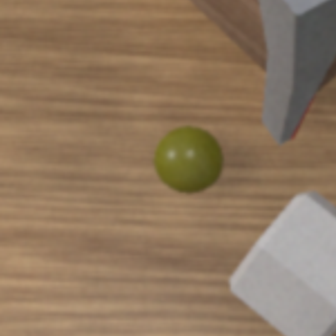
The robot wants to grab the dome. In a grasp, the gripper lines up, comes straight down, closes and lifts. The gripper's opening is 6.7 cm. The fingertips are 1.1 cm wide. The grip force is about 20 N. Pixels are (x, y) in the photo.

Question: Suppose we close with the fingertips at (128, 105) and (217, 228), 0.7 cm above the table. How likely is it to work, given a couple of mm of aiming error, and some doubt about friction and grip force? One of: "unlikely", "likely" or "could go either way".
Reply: could go either way
